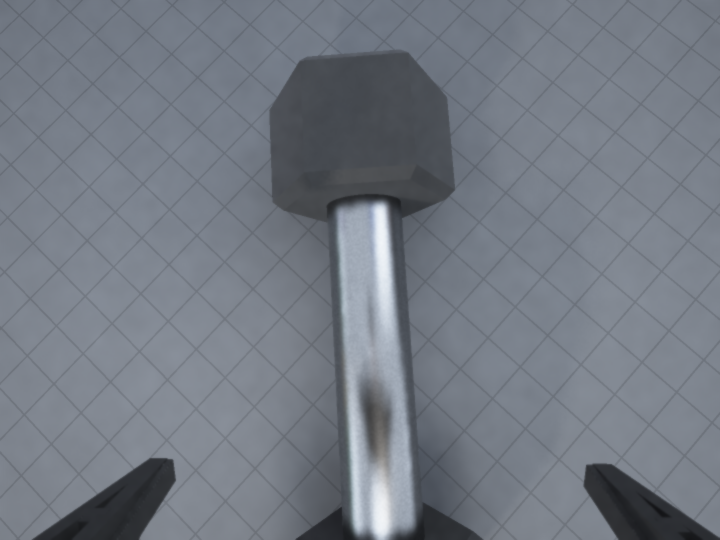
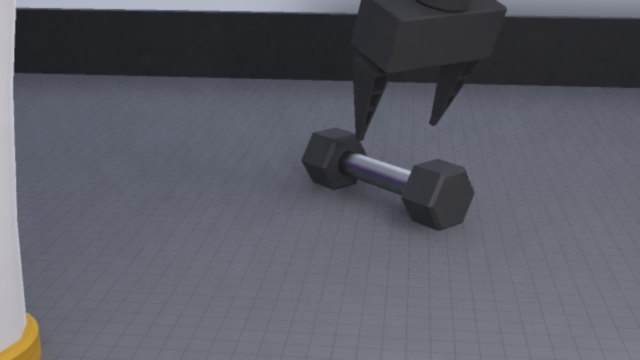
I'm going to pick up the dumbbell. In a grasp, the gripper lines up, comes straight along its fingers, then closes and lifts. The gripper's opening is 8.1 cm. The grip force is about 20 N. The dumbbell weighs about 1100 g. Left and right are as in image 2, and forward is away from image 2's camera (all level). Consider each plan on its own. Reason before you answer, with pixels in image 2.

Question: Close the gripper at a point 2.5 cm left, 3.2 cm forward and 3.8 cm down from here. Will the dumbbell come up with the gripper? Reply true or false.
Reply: Open fingertips: (331, 169) and (398, 154)
Their height above the table: 3.3 cm
Way in: clear.
The fingers overlap it by 0.6 cm from their tips.
They meet a corner or a slope.
That's too steep for friction to hold.
Answer: false

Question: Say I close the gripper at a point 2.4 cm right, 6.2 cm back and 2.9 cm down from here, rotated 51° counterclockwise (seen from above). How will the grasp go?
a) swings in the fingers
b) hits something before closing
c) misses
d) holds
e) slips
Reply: Open fingertips: (434, 201) and (427, 170)
Their height above the table: 4.2 cm
Way in: a finger hits the dumbbell at (434, 159).
Answer: b

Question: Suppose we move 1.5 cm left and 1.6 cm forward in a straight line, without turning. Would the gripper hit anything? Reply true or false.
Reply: Path of the gripper's tip: (397, 131) to (378, 126)
Height above the table: 7.1 cm to 7.1 cm
Nothing is in the way.
Answer: false

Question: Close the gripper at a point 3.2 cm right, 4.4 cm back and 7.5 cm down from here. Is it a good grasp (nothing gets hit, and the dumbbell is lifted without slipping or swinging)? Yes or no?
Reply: Open fingertips: (400, 238) and (468, 217)
Their height above the table: -0.4 cm
Way in: a finger hits the table at (402, 236).
Answer: No

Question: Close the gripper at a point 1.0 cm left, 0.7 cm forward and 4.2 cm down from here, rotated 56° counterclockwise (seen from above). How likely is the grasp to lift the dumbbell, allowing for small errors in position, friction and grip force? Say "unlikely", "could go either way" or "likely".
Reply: Open fingertips: (379, 161) and (389, 188)
Their height above the table: 2.9 cm
Way in: clear.
The fingers overlap it by 1.0 cm from their tips.
They meet a corner or a slope.
That's too steep for friction to hold.
Answer: unlikely

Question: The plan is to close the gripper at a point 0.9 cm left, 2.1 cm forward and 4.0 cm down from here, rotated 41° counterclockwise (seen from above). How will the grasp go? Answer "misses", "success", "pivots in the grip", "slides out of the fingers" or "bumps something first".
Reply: Open fingertips: (377, 180) and (389, 154)
Their height above the table: 3.1 cm
Way in: clear.
The fingers overlap it by 0.8 cm from their tips.
They meet a corner or a slope.
That's too steep for friction to hold.
Answer: slides out of the fingers

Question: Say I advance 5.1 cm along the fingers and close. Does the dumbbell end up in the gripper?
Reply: Open fingertips: (348, 185) and (415, 169)
Their height above the table: 2.3 cm
Way in: clear.
The fingers overlap it by 1.6 cm from their tips.
Width at the pads: 2.3 cm
Once gripped, the pads press on it head-on.
Weight: about 1100 g
Center of mass: (383, 175)
The pads can hold that.
Answer: Yes

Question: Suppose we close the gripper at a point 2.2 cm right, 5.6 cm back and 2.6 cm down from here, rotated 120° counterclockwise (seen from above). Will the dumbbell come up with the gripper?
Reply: Open fingertips: (382, 173) and (475, 185)
Their height above the table: 4.5 cm
Way in: clear.
The fingers overlap it by 0.8 cm from their tips.
They meet a corner or a slope.
That's too steep for friction to hold.
Answer: No
